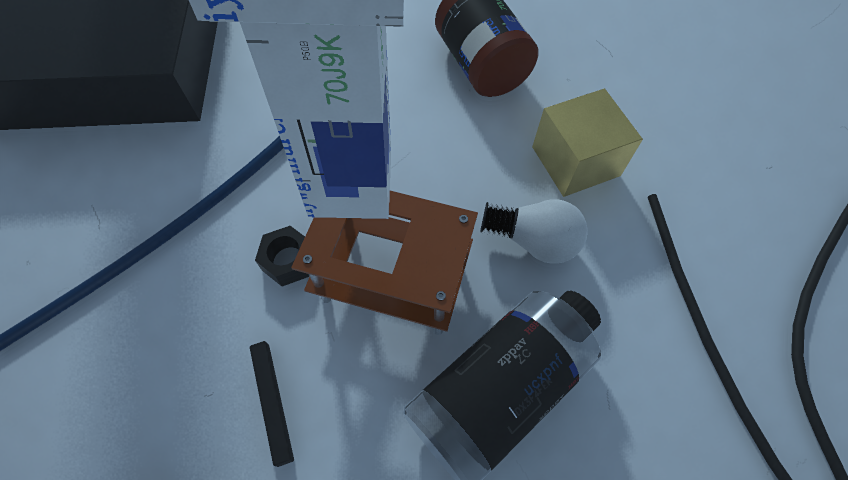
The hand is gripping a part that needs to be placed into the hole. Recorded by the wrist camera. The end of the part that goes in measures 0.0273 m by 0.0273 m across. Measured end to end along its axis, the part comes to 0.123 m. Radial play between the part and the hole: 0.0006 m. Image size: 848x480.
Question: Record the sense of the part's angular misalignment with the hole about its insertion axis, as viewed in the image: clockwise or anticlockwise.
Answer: anticlockwise
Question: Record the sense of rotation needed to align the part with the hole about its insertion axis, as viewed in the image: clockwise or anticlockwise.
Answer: clockwise
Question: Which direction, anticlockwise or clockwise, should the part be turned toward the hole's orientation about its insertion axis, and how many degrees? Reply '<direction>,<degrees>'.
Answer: clockwise,16
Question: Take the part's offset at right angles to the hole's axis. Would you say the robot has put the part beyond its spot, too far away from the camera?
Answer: No
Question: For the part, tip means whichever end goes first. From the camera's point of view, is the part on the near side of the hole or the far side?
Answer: The near side.
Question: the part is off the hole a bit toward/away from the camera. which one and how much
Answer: toward, 4.2 mm
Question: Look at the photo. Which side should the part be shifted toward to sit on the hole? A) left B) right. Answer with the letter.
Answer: B
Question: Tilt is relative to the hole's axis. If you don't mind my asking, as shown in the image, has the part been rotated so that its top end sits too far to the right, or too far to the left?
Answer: Its top end sits 2° too far to the right.
